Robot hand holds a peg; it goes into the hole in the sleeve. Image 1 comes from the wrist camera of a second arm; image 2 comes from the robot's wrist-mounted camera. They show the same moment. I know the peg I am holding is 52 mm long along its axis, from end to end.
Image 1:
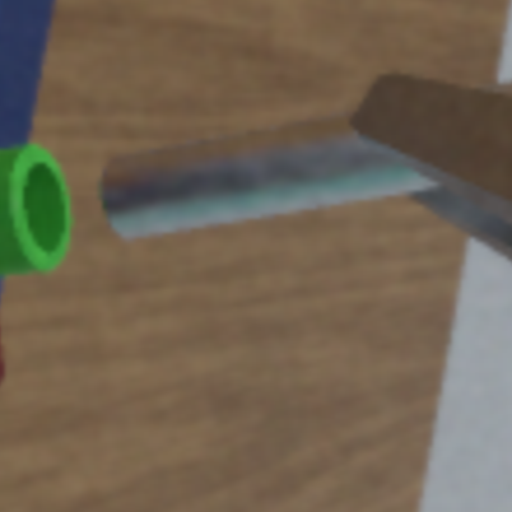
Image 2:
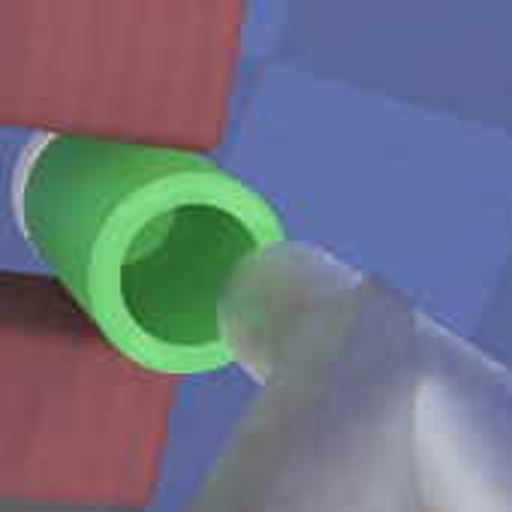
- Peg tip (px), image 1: (118, 198)
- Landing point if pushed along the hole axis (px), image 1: (62, 206)
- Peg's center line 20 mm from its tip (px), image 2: (387, 391)
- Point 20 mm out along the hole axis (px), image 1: (264, 178)
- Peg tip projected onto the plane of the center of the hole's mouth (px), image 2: (256, 285)
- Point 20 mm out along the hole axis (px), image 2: (297, 370)
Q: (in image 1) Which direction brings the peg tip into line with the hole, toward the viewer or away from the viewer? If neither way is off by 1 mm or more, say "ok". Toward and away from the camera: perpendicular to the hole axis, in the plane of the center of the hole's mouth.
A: Toward
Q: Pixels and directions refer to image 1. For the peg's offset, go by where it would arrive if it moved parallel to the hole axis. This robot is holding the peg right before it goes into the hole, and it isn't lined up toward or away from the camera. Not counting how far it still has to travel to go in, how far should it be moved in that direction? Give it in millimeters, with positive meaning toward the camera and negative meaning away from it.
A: +3.6 mm
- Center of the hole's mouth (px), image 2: (192, 275)
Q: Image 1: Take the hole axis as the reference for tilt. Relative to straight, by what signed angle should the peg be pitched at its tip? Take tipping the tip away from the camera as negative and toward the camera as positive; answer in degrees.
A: +3°
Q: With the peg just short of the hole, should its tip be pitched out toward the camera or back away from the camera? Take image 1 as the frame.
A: Out toward the camera
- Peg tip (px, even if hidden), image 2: (283, 307)
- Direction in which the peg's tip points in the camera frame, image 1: [-0.82, 0.13, 0.55]
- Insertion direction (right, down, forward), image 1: [-0.86, 0.09, 0.50]
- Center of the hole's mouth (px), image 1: (44, 207)
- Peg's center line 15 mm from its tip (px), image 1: (278, 169)
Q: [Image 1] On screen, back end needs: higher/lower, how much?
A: Lower, 2°
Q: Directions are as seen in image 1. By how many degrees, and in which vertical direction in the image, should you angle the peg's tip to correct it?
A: 2° up
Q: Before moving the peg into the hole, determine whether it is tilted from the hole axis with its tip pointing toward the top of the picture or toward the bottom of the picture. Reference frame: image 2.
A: Down
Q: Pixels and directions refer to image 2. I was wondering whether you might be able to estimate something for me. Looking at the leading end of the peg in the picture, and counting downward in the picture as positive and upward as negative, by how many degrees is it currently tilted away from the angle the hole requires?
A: +3°
